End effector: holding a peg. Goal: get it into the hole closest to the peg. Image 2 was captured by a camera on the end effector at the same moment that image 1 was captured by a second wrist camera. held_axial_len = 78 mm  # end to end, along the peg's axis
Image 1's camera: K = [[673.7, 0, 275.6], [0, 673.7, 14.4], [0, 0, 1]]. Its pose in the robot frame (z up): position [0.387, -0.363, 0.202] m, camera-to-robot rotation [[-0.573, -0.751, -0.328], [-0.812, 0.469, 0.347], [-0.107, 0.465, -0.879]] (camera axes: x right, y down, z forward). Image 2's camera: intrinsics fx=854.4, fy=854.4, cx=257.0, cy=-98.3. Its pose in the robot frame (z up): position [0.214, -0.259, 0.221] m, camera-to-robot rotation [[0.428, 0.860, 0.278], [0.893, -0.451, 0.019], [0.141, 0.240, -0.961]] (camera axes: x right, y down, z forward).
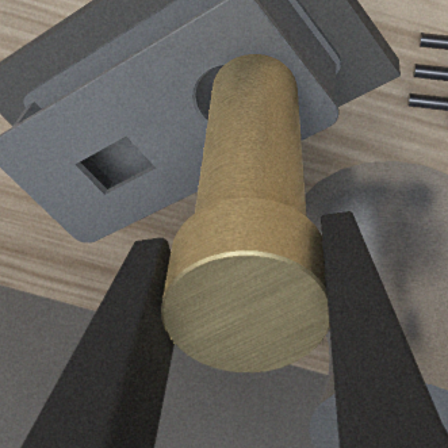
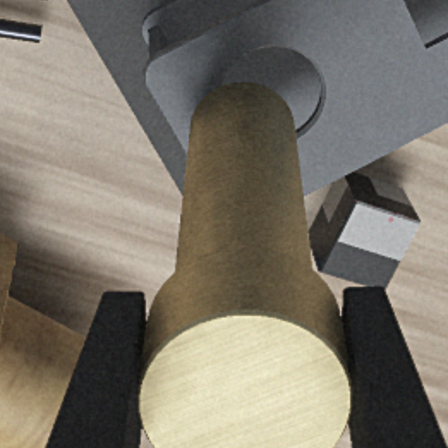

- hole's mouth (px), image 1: (235, 101)
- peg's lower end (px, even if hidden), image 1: (255, 88)
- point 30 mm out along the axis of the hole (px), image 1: (217, 169)
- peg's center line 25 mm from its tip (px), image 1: (253, 141)
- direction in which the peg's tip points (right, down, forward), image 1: [-0.01, -0.44, 0.90]
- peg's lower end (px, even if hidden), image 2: (242, 126)
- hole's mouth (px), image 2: (271, 96)
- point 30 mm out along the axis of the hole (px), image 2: (295, 165)
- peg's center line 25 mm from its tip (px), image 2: (243, 189)
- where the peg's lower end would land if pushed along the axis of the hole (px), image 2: (241, 121)
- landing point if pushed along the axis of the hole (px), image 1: (256, 83)

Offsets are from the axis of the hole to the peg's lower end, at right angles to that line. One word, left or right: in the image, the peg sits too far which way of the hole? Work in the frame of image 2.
left

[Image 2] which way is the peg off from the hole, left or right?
left

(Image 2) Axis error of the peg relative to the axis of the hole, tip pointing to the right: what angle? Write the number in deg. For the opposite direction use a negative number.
7

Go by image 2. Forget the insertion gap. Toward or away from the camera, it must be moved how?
Toward the camera
